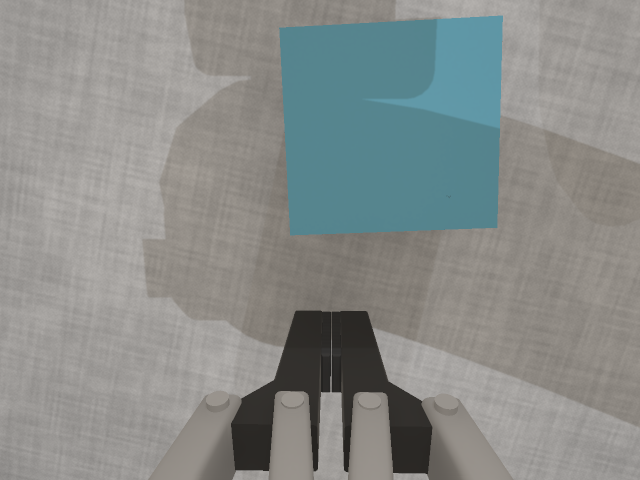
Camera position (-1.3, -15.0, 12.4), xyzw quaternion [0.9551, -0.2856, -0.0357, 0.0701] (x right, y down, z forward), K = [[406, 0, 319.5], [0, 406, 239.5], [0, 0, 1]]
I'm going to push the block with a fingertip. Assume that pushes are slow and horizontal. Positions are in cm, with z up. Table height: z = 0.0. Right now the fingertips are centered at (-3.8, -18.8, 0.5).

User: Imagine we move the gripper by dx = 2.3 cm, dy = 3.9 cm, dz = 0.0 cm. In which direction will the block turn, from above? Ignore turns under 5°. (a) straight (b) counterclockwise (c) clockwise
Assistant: c

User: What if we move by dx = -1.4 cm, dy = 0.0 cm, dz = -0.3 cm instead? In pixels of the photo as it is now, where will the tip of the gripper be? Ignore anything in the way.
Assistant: (294, 347)
